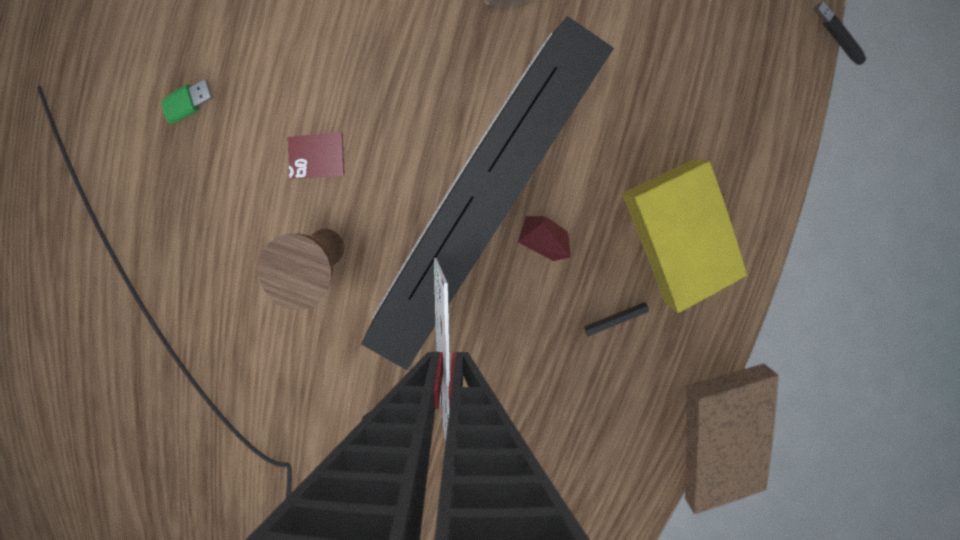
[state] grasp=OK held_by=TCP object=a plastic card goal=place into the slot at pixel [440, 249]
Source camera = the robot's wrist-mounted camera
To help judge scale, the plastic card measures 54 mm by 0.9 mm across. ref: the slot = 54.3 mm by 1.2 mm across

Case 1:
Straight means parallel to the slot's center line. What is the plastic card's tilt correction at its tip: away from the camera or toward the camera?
The tip needs 9° toward the camera.

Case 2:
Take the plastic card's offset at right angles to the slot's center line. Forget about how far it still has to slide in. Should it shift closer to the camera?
Yes

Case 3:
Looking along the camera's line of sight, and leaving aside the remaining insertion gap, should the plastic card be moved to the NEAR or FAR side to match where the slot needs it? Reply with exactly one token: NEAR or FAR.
NEAR

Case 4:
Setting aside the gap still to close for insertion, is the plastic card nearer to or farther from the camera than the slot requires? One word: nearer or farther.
farther

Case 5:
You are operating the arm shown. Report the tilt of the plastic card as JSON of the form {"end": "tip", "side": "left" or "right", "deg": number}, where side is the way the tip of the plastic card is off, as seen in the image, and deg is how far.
{"end": "tip", "side": "left", "deg": 3}

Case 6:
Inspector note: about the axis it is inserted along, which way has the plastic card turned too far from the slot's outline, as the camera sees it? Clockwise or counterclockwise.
counterclockwise

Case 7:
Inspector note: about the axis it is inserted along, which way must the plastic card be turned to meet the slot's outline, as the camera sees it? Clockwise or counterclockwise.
clockwise

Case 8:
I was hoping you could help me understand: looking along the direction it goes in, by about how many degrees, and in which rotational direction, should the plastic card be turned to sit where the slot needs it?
32° clockwise
